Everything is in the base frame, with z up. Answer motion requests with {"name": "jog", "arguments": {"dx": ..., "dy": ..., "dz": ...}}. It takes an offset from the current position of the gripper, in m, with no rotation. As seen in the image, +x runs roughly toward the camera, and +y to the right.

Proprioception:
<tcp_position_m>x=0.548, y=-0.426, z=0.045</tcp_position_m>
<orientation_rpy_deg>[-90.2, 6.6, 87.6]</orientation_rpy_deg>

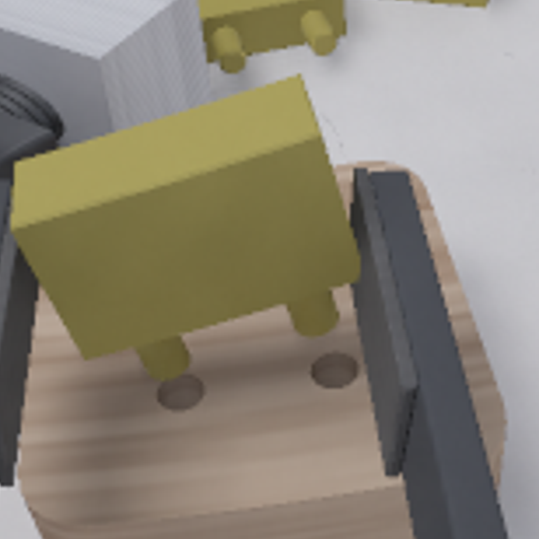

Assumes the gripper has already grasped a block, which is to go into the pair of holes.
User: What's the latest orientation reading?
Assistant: [-90.2, 6.6, 87.6]
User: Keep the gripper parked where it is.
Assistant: {"name": "jog", "arguments": {"dx": 0.000, "dy": 0.000, "dz": 0.000}}
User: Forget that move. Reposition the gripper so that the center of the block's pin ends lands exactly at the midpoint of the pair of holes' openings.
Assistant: {"name": "jog", "arguments": {"dx": 0.004, "dy": 0.001, "dz": -0.003}}
